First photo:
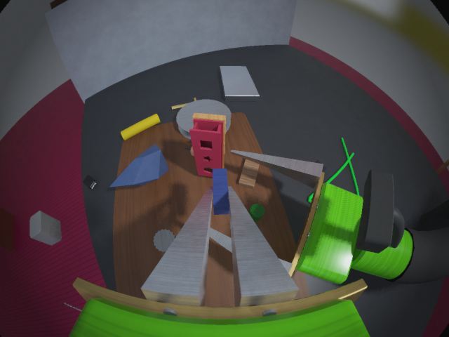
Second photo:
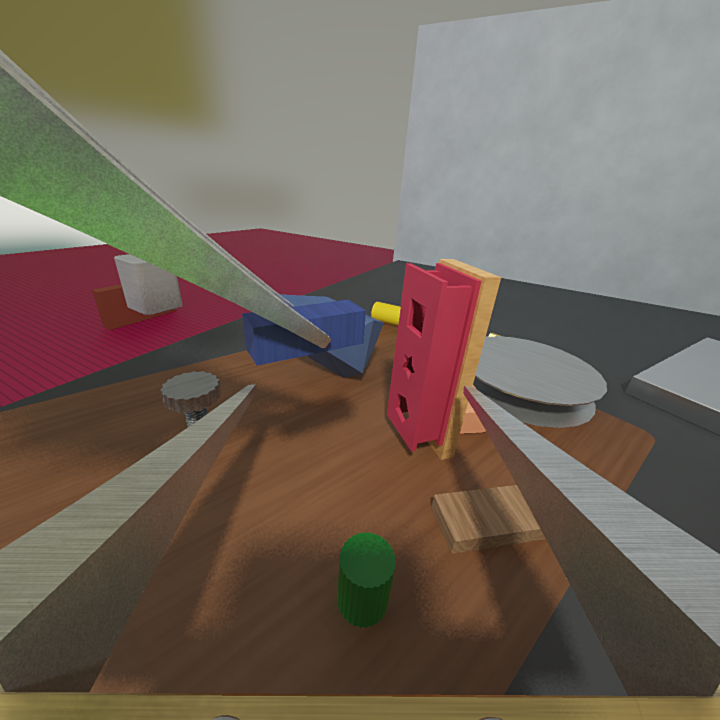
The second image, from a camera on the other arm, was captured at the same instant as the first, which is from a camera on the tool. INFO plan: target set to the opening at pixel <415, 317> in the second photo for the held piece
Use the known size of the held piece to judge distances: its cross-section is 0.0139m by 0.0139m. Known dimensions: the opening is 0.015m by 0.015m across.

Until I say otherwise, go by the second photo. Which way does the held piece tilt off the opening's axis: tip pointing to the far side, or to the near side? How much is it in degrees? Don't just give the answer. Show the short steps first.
If it were straight, the held piece would be seen about 71° from end-on
It's seen about 61° from end-on
Its tail end leans 71 - 61 = 10° to the near side, so its tip points to the far side
So: far side, 10°
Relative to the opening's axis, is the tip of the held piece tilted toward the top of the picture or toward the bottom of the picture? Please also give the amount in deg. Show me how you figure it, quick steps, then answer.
Tip at (355,321)
30 mm back along its center line: (284,333)
If it were straight, that would be at (280,326)
The difference has a component of 7.0 px toward the bottom of the picture
At about 2.73 px/mm, that's 7.0 / 2.73 = 2.6 mm
Its tail end leans asin(2.6 / 30) = 5° that way, so its tip points toward the top of the picture
So: up, 5°
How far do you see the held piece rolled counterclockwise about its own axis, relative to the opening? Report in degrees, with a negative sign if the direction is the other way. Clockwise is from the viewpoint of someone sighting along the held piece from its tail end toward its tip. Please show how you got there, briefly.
Across its tip, its midline runs from (354,336) to (356,304)
Matched to the opening, that would run from (354,336) to (356,304)
So it's rolled about 0°
So: 0
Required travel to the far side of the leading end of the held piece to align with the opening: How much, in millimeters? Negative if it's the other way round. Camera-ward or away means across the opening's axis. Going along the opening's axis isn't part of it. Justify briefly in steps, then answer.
The second photo: tip at (355,321), opening at (415,317)
The first photo: tip at (219,172), opening at (205,145)
Let g be the gap along the axis, d the offset away from the second photo's camera, and s the offset downward in the second photo
s ≈ -0.2 mm
In the second photo it looks 23.8 mm out along the axis: 0.88 g + 0.48 d = 23.8
In the first photo it looks 20.7 mm across the axis (right is positive): -0.8 d + 0.6 s = 20.7
Solving: g = 41.2 mm, d = -26.0 mm
So: 26.0
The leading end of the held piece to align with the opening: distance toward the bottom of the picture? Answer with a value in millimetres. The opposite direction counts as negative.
0.2
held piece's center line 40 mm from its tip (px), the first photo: (221,209)
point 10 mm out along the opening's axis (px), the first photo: (204,151)
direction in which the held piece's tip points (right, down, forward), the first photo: [-0.04, -0.86, 0.51]
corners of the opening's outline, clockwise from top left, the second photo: (410,298), (424,308), (420,336), (407,325)
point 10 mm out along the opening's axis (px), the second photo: (398,318)
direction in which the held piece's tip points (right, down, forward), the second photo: [0.85, -0.20, 0.48]
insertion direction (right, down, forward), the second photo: [0.94, -0.10, 0.32]
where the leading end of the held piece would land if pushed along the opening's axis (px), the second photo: (444,315)
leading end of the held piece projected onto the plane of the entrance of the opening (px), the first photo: (225,142)
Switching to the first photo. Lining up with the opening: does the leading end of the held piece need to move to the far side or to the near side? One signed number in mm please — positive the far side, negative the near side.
14.1
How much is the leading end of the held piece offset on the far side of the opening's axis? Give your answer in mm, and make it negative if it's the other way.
-14.1
